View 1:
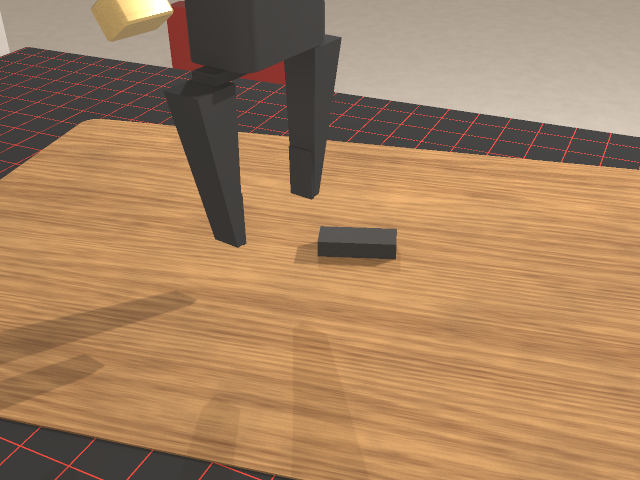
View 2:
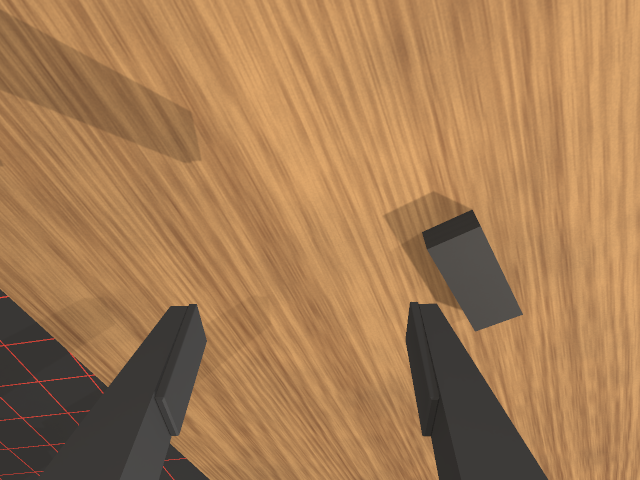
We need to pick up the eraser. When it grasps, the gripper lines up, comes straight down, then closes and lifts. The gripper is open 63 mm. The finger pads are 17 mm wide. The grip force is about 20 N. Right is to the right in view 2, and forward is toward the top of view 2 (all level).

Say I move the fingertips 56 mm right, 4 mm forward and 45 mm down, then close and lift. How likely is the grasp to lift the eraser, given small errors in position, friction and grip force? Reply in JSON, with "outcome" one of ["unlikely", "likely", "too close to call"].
{"outcome": "likely"}

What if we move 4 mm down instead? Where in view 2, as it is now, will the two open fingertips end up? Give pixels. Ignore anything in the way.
[205, 312] and [405, 310]

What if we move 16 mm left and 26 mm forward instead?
[128, 254] and [358, 251]
